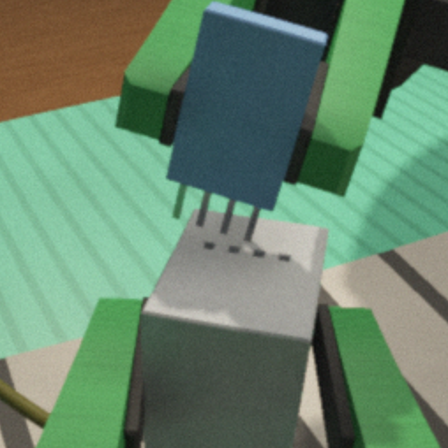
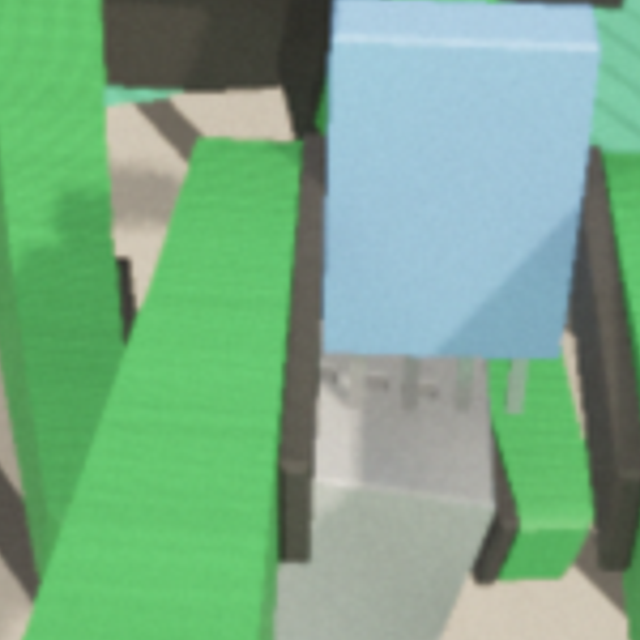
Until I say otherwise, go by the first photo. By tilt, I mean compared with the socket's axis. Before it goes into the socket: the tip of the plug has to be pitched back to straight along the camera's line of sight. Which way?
Toward the lens

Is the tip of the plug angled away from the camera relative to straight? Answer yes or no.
yes

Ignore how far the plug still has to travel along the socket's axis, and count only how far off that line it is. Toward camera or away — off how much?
3.6 mm away from the camera.

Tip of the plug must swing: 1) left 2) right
2

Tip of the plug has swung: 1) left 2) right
1

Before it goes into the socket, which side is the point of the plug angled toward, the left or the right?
It's angled toward the left.

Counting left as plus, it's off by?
4.9 mm

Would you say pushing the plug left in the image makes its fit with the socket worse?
Yes

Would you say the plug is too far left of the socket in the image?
Yes
